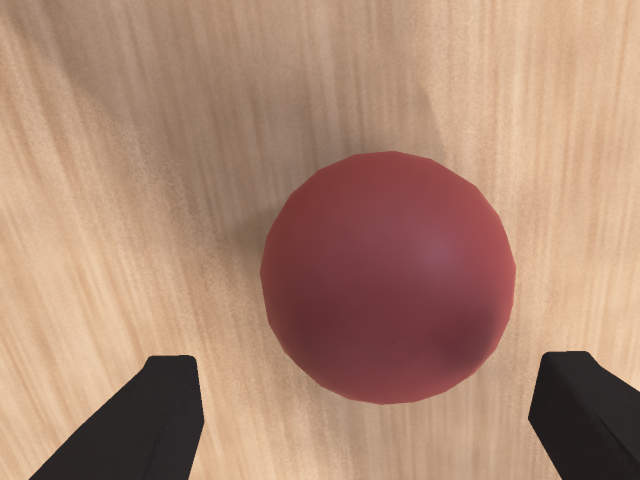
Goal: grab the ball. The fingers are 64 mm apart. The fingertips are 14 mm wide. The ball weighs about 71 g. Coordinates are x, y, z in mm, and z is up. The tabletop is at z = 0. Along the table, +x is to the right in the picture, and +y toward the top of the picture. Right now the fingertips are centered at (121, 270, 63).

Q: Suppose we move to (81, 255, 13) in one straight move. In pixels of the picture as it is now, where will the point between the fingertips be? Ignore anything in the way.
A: (214, 315)

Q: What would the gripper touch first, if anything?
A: The ball
